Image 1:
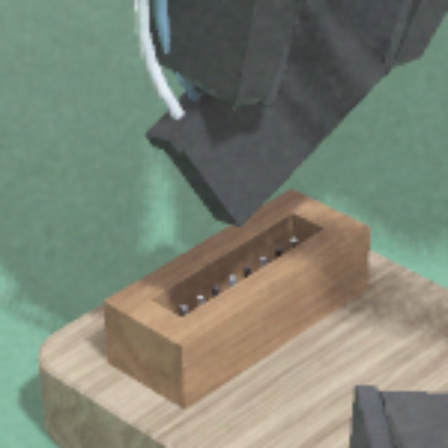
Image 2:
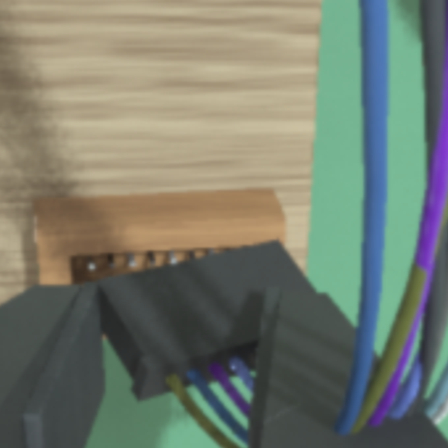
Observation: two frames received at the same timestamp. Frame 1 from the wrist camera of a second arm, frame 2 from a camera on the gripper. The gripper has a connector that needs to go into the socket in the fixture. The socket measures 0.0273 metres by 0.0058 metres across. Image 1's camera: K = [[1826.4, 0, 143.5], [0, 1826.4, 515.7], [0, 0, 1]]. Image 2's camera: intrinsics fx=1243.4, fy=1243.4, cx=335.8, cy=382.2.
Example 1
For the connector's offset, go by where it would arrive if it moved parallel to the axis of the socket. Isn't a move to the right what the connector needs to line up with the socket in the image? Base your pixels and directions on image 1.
No
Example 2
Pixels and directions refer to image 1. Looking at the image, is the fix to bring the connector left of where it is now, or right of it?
The fix is to bring it left.
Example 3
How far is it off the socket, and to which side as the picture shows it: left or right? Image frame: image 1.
8.1 mm to the right
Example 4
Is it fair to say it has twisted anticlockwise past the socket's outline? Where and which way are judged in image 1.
No
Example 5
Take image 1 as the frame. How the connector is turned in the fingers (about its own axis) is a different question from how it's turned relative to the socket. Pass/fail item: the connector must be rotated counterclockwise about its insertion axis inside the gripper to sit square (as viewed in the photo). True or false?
True
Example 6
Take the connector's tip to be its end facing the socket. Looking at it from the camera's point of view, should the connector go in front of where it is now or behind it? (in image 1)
behind
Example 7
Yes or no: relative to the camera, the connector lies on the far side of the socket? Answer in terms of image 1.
No
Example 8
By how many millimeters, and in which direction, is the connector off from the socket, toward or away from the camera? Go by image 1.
7.4 mm toward the camera
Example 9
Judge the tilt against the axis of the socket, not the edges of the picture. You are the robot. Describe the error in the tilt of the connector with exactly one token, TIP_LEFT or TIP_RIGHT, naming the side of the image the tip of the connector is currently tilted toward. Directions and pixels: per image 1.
TIP_RIGHT
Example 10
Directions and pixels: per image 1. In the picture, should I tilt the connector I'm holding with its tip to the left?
Yes
